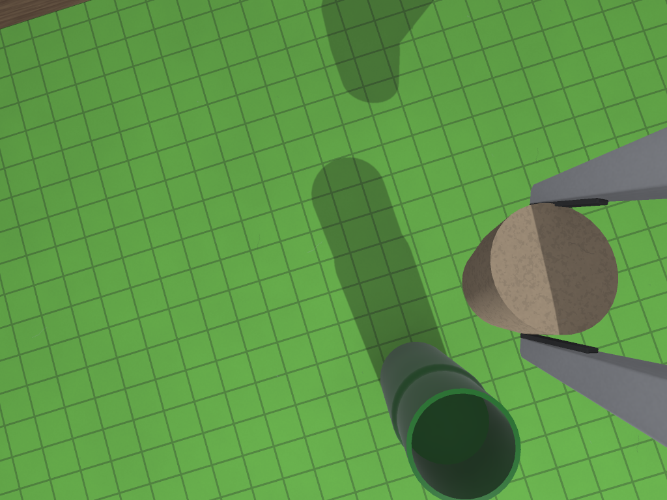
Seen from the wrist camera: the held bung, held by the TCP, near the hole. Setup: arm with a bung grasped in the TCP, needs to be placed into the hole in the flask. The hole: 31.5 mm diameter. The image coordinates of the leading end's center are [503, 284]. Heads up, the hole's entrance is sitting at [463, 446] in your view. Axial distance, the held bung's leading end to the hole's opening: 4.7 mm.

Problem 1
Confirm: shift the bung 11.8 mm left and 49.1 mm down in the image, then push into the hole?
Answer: No. Tilt the bung's back end 8° left and 9° down in the image, pivoting on its leading end. Then make that move, and slide it straight in.

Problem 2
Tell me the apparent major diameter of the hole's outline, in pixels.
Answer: 107 px

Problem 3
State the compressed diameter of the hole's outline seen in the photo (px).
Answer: 102 px

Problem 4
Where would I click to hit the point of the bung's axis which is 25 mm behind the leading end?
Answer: [549, 268]

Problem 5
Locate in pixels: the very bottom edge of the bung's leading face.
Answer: [507, 328]

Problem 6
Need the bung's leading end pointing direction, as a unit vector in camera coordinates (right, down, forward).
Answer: [-0.11, 0.23, 0.97]

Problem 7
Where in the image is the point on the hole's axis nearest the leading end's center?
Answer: [467, 451]

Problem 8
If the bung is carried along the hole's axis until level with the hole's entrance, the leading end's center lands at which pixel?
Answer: [498, 284]

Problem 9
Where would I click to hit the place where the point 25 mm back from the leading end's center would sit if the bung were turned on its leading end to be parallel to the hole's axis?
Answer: [535, 285]

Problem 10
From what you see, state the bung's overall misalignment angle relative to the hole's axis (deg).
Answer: 13°
